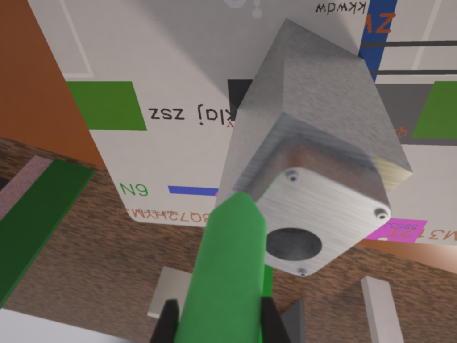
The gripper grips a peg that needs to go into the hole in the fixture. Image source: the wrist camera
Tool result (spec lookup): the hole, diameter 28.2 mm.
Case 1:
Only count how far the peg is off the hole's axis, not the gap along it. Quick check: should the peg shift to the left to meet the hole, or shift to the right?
It should shift to the right.

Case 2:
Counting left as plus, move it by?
-23.6 mm

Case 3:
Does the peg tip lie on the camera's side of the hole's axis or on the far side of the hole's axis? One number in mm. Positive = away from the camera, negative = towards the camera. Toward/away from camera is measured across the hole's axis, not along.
-32.1

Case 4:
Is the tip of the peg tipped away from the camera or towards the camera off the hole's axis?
Away

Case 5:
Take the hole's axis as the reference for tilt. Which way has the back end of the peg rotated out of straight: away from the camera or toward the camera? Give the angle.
Toward the camera, 3°

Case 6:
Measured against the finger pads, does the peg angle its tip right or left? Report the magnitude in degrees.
11° right

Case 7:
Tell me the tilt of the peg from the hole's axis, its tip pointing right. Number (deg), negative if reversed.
0

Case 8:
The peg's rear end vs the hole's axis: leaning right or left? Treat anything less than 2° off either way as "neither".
neither
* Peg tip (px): (241, 199)
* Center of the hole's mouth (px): (291, 245)
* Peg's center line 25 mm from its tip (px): (232, 249)
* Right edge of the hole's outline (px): (321, 248)
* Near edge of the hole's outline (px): (294, 227)
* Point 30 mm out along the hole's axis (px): (292, 307)
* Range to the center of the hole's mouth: 15.1 cm
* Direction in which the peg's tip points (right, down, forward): [0.15, -0.65, 0.75]
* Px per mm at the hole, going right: 2.1
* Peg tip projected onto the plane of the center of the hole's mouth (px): (241, 196)
